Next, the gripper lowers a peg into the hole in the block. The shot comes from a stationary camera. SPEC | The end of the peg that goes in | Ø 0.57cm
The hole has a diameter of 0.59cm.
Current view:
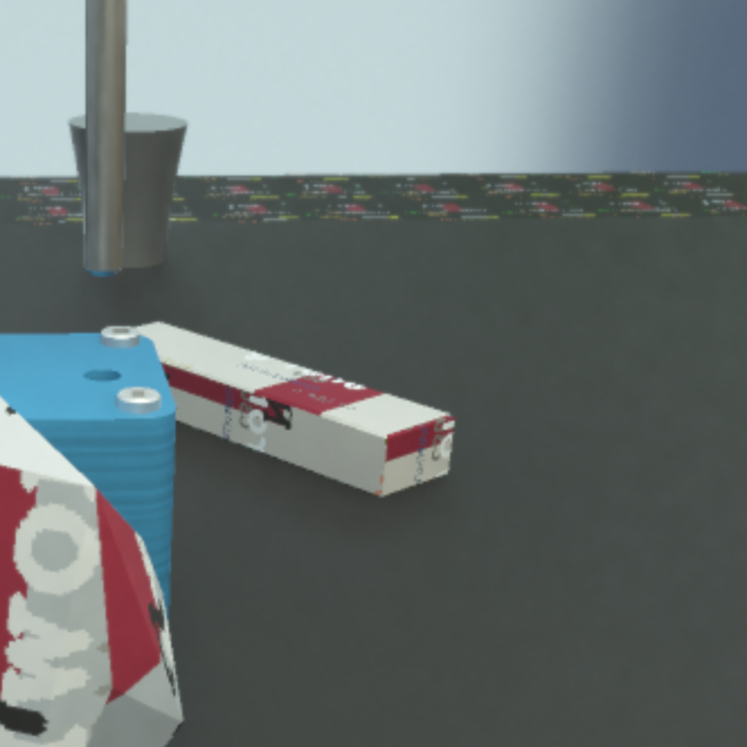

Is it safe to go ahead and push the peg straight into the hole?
Yes. It's lined up and straight, so slide it straight in.
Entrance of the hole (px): [102, 375]
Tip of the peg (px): [103, 273]
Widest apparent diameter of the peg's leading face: 26 px
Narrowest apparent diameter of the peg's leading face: 6 px
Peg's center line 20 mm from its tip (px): [105, 132]
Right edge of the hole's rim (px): [121, 375]
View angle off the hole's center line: 73°
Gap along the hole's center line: 16 mm
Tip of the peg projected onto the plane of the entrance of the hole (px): [102, 375]
